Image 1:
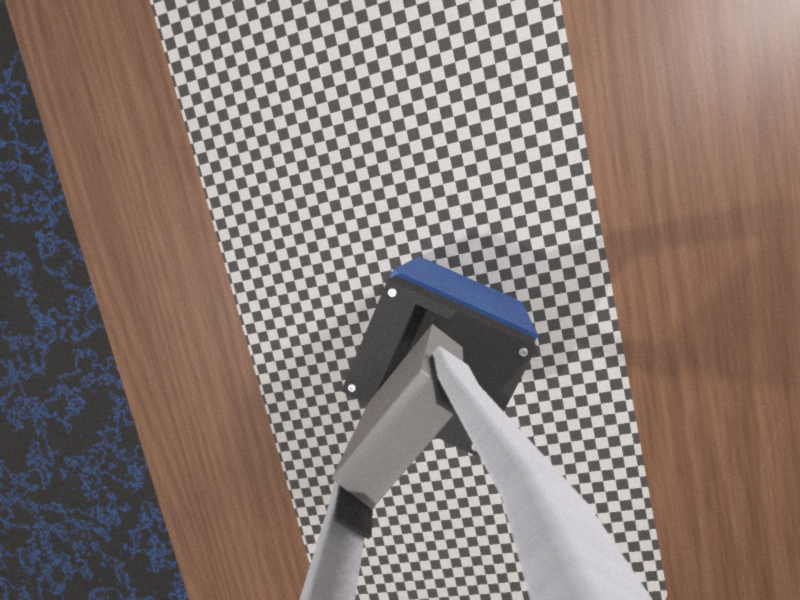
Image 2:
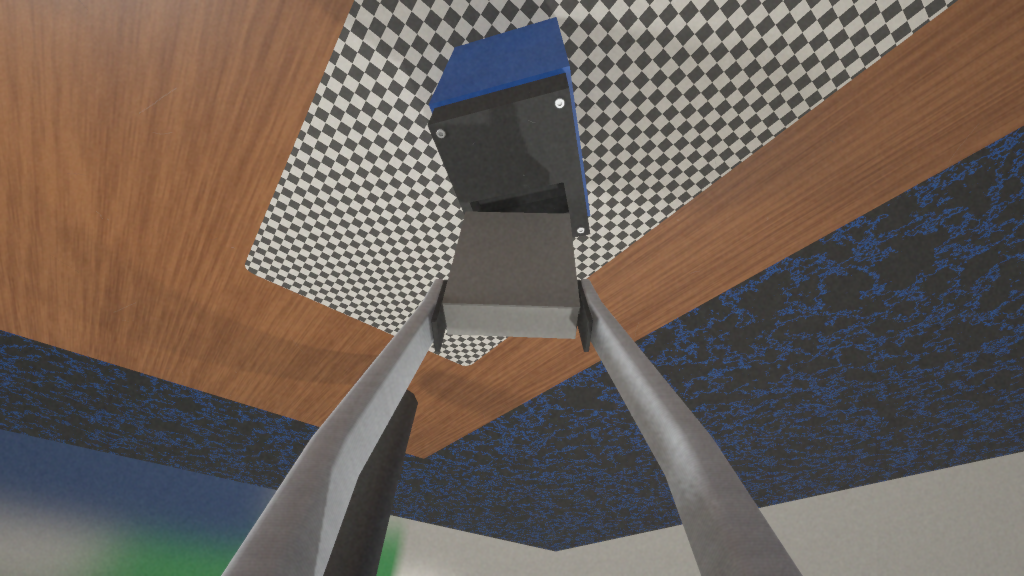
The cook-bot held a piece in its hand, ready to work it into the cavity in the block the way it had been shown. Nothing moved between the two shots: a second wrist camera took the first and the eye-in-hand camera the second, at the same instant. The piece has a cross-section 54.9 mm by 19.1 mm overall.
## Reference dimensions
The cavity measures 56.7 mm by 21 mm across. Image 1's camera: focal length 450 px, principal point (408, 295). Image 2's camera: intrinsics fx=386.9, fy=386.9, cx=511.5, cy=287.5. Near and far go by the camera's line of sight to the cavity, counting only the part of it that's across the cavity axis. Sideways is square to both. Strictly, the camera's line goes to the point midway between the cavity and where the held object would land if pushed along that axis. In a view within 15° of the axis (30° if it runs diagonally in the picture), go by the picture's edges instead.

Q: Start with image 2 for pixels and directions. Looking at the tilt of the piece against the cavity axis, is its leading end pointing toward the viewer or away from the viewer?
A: Away
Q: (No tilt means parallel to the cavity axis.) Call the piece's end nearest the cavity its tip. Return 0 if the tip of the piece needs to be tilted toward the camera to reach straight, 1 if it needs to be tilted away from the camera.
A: 0
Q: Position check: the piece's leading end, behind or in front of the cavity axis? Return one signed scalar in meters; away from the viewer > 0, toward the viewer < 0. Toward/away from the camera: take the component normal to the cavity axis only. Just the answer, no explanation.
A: -0.0053
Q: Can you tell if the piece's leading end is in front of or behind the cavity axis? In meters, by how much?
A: In front, 0.0053 m
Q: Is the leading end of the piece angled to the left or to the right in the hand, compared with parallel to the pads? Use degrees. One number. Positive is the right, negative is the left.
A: +2.8
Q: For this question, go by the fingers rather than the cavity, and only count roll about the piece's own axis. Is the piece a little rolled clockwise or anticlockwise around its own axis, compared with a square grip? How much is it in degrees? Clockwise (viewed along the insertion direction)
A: Anticlockwise, 0.3°
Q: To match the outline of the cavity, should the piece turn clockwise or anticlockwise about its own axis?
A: Anticlockwise
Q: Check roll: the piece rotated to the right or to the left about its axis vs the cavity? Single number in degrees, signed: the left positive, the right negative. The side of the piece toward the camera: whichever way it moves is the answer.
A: -14.2
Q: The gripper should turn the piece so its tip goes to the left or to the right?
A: So the tip goes to the left.
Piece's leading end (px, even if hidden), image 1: (414, 376)
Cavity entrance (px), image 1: (412, 355)
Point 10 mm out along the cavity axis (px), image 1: (409, 361)
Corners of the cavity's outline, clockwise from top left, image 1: (415, 303), (449, 319), (410, 405), (377, 390)
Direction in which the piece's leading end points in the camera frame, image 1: [0.11, -0.17, 0.98]
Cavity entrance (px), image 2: (519, 207)
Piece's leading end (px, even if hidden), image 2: (517, 227)
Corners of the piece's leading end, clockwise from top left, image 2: (466, 211), (568, 214), (565, 242), (469, 239)
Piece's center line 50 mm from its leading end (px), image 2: (512, 289)
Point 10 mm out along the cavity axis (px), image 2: (519, 217)
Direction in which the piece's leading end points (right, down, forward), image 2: [0.05, -0.68, 0.73]
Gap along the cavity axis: 0.0272 m
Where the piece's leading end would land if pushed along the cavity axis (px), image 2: (517, 199)
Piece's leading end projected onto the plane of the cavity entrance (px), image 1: (421, 360)
